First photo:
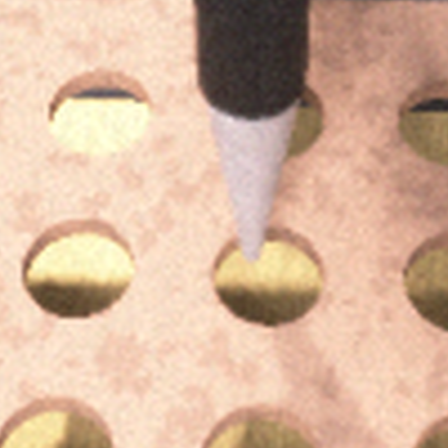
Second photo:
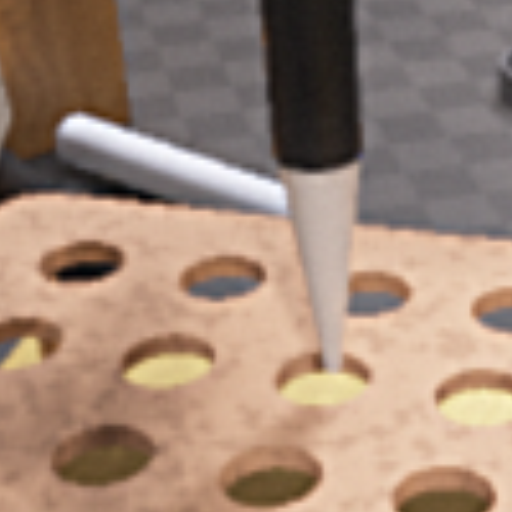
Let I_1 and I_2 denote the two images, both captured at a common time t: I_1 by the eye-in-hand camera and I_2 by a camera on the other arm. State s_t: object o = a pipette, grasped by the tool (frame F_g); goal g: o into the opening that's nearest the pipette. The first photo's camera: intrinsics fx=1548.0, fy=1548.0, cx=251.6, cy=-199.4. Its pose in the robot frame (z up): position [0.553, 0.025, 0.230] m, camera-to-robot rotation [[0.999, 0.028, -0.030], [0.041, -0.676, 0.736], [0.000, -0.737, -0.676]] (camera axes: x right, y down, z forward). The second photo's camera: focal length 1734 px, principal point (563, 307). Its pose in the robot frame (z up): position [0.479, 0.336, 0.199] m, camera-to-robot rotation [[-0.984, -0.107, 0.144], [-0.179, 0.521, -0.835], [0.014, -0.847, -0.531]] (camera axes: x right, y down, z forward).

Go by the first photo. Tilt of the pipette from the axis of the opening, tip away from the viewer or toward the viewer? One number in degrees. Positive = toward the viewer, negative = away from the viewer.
0.6
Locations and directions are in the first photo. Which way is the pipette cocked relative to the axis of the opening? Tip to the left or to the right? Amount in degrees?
0.0°
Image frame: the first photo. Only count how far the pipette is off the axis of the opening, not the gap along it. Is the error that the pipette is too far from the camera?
Yes
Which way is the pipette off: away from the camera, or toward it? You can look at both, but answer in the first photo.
away
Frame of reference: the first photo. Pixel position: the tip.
(252, 254)
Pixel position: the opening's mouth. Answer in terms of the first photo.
(268, 274)
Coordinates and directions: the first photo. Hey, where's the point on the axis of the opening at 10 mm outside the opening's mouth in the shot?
(269, 231)
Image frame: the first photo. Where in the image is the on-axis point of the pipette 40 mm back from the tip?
(252, 56)
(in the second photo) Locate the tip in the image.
(333, 369)
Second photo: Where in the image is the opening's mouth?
(323, 377)
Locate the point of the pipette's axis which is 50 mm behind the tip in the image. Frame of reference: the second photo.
(311, 60)
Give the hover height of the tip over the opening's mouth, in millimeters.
2.6 mm
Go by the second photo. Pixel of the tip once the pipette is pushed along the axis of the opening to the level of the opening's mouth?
(334, 384)
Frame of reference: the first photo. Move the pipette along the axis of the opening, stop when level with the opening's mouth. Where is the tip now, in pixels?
(252, 264)
